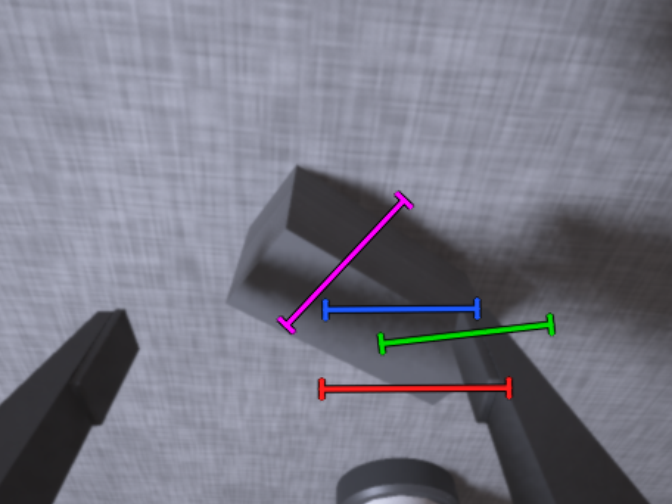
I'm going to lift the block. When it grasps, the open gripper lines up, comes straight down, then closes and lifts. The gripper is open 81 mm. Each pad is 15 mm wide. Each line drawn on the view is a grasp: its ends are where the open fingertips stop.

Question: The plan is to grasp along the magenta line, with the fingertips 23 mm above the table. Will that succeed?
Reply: Yes
